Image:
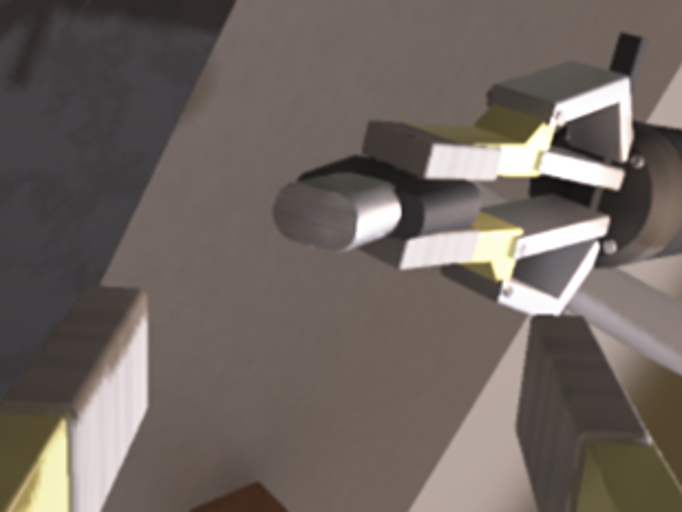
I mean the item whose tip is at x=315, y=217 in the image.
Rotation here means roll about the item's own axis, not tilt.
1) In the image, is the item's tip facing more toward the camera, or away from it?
toward
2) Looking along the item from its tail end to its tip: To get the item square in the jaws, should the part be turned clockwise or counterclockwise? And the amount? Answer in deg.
6° counterclockwise
